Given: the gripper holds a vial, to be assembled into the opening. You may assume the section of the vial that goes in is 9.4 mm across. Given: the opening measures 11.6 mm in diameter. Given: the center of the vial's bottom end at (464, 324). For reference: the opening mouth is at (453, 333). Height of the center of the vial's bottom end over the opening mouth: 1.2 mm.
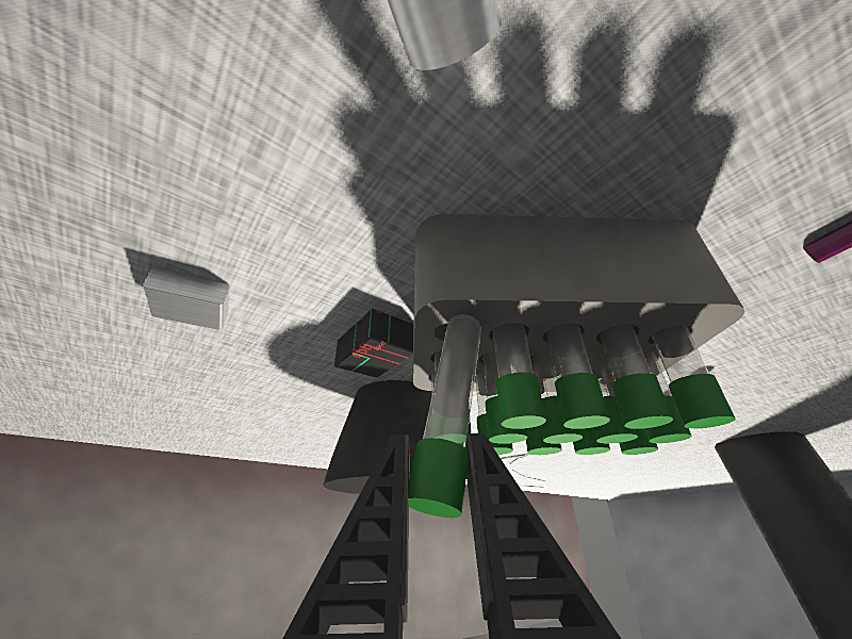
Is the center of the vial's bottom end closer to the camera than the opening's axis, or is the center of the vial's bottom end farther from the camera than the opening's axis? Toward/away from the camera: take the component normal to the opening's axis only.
Closer
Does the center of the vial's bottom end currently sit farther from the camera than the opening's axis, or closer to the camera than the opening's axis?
Closer
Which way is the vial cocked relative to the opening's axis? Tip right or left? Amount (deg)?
Right, 11 deg
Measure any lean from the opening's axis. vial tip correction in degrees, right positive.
-11
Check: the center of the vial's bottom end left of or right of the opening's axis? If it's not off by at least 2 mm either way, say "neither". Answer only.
Right
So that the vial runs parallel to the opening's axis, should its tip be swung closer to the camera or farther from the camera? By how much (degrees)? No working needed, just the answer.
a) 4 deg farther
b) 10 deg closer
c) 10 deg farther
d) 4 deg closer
b
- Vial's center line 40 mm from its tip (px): (439, 471)
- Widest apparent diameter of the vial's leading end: 30 px
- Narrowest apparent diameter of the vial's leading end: 20 px
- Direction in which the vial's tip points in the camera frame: [0.20, -0.74, 0.64]
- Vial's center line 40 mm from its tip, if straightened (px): (477, 481)
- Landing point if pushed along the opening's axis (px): (464, 321)
